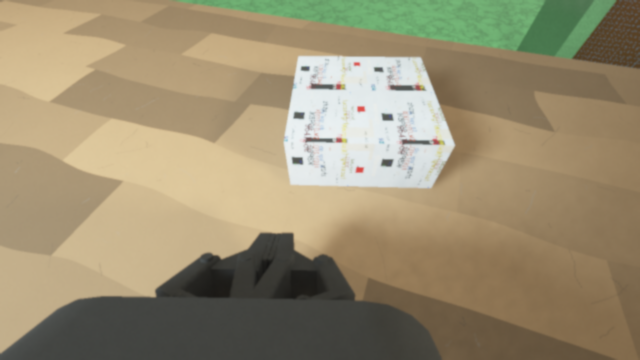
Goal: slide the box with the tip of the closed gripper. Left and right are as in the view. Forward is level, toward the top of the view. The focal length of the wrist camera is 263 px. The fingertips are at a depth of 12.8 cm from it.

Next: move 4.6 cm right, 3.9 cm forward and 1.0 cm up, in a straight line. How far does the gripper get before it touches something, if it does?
All the way

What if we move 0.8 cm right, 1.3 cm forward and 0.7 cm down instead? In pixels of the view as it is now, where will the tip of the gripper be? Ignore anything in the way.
(296, 235)
